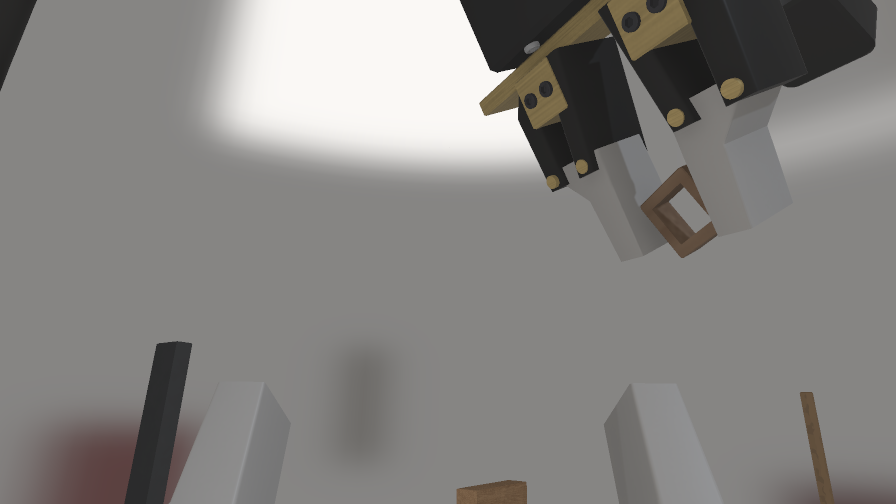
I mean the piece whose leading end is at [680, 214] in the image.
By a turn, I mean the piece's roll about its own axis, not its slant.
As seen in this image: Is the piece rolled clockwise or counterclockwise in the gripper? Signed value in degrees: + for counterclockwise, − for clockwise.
+20
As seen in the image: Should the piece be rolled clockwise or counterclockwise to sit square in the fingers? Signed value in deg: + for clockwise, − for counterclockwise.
+20
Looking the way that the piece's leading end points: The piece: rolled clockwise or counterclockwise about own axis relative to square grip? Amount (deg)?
clockwise, 20°
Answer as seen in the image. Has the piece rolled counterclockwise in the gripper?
yes
